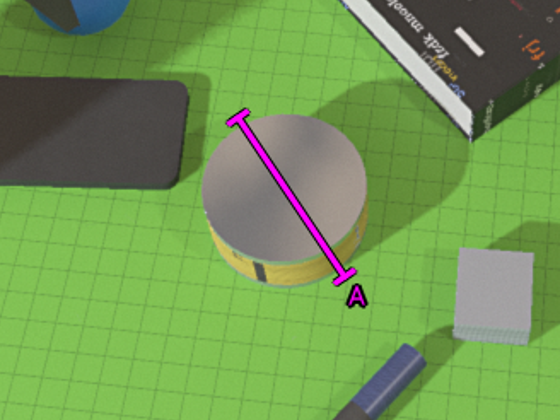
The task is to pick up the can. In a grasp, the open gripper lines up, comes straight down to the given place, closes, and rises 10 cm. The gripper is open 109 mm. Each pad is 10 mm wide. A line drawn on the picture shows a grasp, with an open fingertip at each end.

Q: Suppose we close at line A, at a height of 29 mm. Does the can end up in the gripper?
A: Yes
